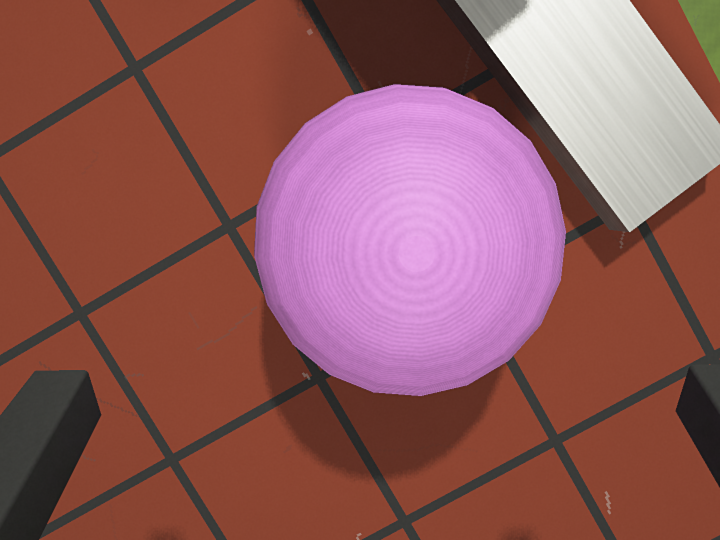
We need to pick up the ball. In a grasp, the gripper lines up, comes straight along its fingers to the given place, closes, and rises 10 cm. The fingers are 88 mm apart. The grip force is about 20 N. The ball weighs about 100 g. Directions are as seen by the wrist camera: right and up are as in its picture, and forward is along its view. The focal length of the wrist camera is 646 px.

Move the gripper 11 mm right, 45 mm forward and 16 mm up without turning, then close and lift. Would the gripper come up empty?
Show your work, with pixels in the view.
Open fingertips: (230, 280) and (631, 276)
Their height above the table: 41 mm
Way in: clear.
The fingers overlap it by 25 mm from their tips.
Width at the pads: 65 mm
Once gripped, the pads press on it about 15° from head-on.
Weight: about 100 g
Center of mass: (406, 241)
The pads can hold that.
Answer: No.

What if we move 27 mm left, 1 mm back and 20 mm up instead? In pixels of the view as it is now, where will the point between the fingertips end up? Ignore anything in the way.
(201, 255)
